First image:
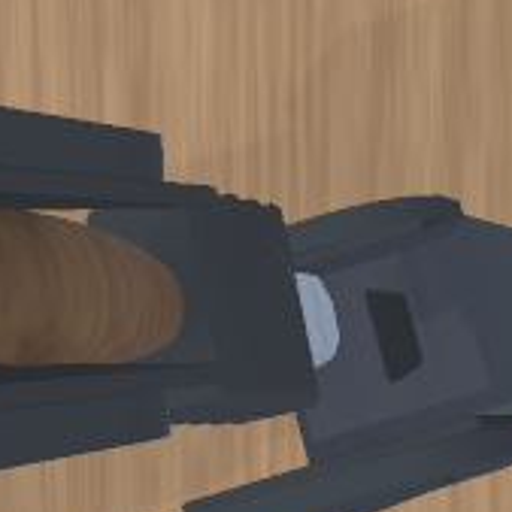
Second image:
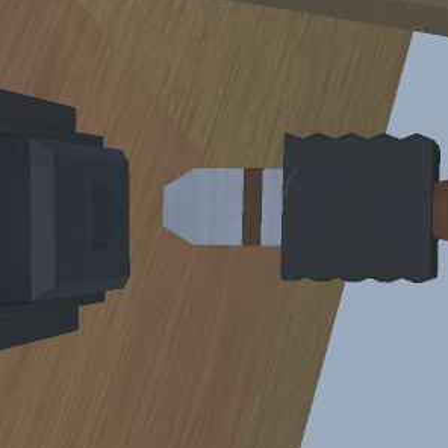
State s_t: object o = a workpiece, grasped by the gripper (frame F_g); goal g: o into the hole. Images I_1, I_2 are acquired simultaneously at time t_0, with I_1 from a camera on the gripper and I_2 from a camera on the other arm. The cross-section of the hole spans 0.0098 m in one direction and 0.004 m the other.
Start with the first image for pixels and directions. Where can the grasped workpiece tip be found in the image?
[326, 322]
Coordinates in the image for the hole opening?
[394, 331]
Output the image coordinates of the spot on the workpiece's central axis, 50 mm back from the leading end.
[43, 290]
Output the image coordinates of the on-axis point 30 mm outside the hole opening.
[253, 316]
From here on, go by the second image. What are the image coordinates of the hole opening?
[101, 216]
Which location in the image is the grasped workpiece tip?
[166, 206]
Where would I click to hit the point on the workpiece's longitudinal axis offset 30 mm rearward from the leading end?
[403, 209]
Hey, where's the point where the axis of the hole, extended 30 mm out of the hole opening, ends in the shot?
[329, 216]
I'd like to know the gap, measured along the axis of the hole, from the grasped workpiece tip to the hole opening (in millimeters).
10 mm
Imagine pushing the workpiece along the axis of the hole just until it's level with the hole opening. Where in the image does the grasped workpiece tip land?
[91, 207]
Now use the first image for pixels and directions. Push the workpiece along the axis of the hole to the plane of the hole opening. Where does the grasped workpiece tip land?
[368, 326]
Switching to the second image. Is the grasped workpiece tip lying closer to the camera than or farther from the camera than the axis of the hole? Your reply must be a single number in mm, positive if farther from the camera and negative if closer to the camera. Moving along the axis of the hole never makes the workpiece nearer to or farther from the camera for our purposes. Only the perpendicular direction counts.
-2
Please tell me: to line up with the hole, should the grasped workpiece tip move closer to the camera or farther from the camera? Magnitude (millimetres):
Farther, 2 mm
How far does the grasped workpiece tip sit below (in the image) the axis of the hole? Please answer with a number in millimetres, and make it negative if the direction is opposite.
-1
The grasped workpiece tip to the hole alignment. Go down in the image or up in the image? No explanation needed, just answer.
Down
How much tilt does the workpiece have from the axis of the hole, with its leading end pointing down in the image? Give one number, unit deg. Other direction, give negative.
-0.8
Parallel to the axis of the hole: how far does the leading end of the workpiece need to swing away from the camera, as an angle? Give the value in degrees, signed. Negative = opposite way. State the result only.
2.2
